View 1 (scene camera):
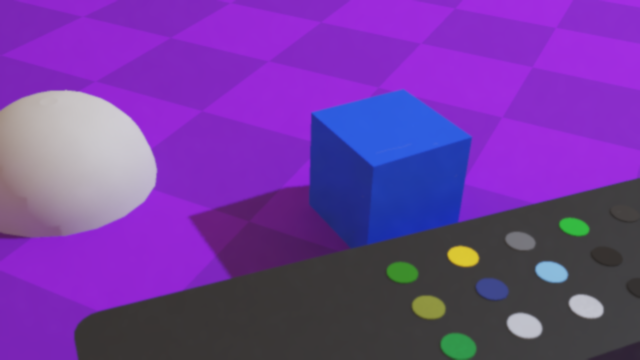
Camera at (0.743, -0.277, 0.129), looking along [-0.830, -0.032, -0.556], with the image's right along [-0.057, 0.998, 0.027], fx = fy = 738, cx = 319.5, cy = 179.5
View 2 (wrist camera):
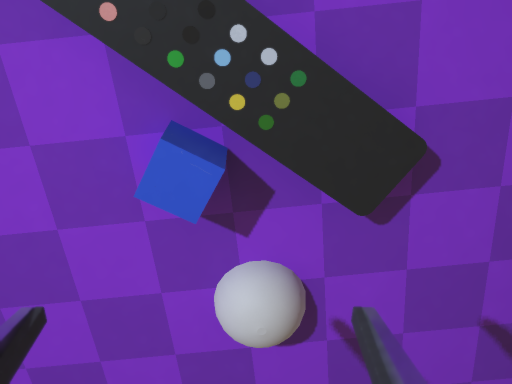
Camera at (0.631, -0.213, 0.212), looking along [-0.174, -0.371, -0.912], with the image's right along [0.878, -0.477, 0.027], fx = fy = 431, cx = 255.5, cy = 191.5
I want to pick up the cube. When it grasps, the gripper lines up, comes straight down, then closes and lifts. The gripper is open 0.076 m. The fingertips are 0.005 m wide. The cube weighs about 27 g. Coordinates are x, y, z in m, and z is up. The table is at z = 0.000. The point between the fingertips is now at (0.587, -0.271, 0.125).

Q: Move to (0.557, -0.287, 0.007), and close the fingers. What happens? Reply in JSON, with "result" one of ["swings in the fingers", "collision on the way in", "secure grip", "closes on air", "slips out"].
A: {"result": "slips out"}

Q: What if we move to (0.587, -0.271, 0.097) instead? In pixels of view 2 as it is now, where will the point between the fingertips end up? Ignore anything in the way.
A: (209, 252)

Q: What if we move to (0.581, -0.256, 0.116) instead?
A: (156, 256)
